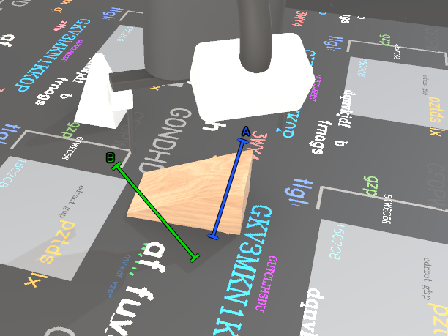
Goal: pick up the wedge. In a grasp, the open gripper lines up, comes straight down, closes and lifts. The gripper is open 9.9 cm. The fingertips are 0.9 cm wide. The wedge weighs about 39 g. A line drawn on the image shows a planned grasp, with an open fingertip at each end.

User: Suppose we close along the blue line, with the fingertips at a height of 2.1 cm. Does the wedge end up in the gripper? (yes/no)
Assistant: yes
